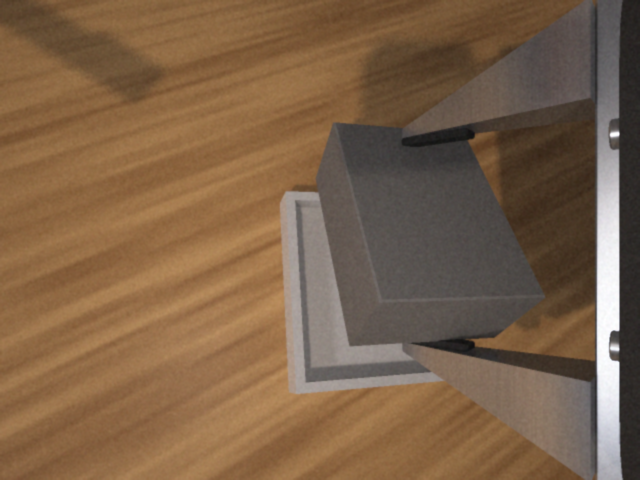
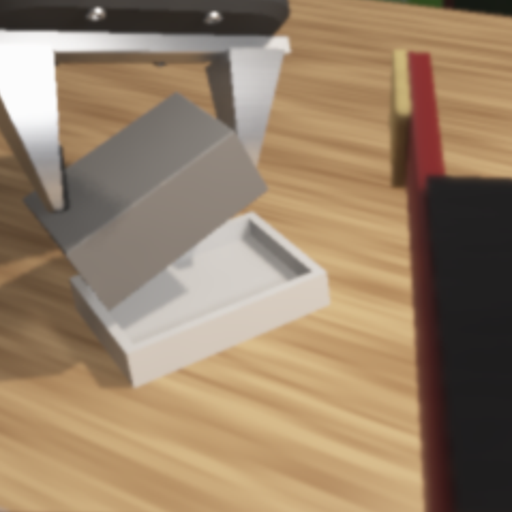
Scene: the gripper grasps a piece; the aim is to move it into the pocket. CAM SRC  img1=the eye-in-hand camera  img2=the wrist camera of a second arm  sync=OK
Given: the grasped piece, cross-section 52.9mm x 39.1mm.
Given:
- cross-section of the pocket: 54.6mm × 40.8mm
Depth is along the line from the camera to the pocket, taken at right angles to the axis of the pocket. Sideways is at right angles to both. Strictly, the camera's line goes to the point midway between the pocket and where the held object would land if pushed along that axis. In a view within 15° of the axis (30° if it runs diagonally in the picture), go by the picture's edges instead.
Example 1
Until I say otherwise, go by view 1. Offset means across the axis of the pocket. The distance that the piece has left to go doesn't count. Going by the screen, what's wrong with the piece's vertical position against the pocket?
It's high

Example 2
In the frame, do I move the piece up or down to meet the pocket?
down

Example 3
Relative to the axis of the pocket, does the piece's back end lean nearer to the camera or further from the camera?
further

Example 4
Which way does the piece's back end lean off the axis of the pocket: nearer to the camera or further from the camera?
further

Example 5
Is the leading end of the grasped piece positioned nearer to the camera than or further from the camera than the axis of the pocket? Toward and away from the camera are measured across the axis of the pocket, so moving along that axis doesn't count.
further

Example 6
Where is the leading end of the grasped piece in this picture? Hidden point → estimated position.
x=397, y=252

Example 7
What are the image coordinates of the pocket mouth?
x=364, y=284

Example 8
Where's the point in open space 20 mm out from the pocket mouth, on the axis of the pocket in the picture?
x=390, y=271

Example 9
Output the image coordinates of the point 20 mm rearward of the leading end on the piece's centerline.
x=427, y=206

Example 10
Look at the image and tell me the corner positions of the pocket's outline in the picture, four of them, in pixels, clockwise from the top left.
x=295, y=200, x=413, y=203, x=435, y=371, x=305, y=382

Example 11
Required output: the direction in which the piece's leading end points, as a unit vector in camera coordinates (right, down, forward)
[-0.23, 0.59, 0.78]

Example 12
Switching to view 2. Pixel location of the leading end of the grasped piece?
x=163, y=222

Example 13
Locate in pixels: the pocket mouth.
x=196, y=275

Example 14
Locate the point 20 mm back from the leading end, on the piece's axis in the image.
x=128, y=171

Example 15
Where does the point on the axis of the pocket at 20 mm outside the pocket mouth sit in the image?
x=186, y=215

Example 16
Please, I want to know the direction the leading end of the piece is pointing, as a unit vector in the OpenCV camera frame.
[0.36, 0.76, 0.54]

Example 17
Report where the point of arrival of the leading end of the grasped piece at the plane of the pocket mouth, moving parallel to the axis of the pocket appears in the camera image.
x=173, y=276

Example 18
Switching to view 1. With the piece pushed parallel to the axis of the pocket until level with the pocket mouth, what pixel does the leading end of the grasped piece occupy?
x=373, y=266
